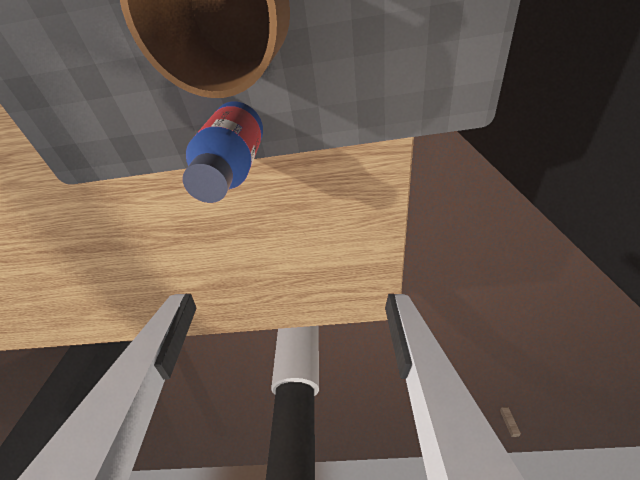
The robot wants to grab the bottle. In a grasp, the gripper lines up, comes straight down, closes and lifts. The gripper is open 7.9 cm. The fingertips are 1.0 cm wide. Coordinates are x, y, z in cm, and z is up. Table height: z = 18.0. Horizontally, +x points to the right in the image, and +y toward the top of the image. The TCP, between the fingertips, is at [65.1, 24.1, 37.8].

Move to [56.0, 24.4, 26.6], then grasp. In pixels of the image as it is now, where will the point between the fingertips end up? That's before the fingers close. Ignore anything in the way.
[168, 171]

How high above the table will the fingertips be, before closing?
8.6 cm

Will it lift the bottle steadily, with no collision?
No.
